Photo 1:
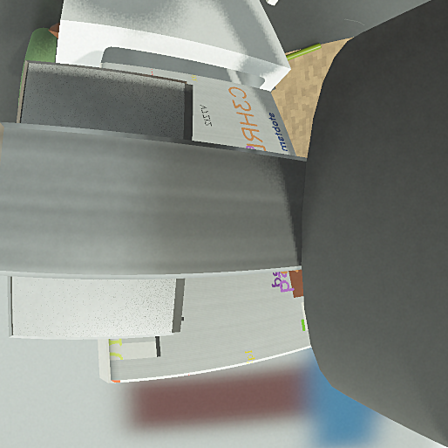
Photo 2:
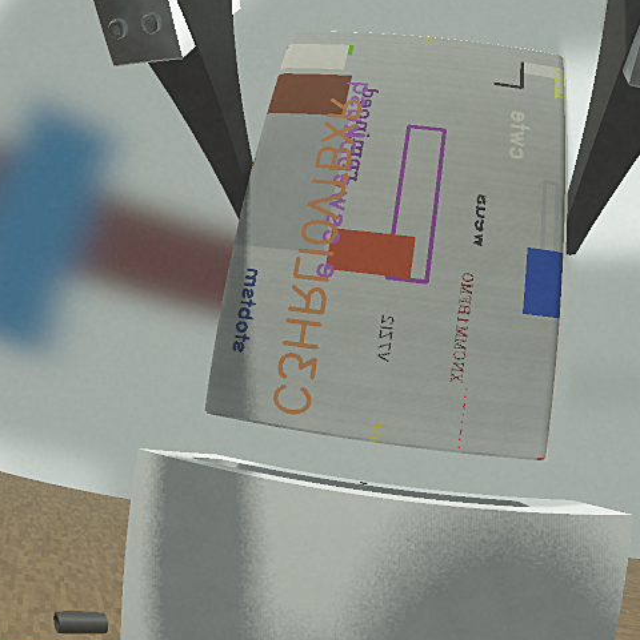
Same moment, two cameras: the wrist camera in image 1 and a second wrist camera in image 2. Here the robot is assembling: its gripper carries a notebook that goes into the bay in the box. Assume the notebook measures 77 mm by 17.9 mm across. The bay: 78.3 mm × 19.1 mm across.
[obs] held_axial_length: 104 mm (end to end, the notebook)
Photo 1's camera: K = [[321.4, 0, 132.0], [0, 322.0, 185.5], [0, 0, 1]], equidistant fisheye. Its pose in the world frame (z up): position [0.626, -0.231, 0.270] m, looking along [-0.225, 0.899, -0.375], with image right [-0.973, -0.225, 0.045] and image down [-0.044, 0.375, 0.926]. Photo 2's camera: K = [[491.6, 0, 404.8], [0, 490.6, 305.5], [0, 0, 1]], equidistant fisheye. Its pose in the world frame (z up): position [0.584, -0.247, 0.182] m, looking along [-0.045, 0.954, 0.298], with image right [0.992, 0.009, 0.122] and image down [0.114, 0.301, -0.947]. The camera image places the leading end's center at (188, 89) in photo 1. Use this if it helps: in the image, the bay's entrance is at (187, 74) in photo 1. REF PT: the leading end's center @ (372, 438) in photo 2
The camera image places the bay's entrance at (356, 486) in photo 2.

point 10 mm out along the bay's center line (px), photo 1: (190, 92)
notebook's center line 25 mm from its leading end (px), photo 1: (199, 136)
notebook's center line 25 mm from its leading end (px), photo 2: (387, 331)
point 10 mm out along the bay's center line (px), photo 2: (362, 444)
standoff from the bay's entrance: 11.6 mm
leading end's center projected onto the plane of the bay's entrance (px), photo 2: (366, 488)
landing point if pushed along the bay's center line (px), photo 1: (184, 69)
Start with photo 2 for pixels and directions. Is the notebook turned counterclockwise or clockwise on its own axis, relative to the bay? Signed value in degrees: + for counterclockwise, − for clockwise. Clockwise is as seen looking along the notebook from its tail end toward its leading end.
2
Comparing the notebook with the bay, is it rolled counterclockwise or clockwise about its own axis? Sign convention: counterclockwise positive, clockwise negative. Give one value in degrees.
2
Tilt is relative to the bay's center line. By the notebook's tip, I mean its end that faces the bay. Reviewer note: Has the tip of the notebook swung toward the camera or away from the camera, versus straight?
The tip has swung 7° away from the camera.
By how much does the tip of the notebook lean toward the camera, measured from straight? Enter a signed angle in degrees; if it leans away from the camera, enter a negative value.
-7°
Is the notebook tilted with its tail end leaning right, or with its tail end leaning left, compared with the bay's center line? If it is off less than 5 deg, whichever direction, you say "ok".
ok
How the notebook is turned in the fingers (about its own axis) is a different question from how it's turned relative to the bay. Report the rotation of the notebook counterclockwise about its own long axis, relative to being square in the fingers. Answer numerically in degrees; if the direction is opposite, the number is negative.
2
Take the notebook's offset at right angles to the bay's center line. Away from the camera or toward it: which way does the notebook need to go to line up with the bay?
away
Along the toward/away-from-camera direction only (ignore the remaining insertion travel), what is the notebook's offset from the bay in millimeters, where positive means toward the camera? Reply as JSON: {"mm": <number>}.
{"mm": 3.4}
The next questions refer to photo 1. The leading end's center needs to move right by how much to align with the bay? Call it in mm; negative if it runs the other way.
0.7
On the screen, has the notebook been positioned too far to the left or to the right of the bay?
It has been positioned too far to the left.
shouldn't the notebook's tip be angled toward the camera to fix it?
yes
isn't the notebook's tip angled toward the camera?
no
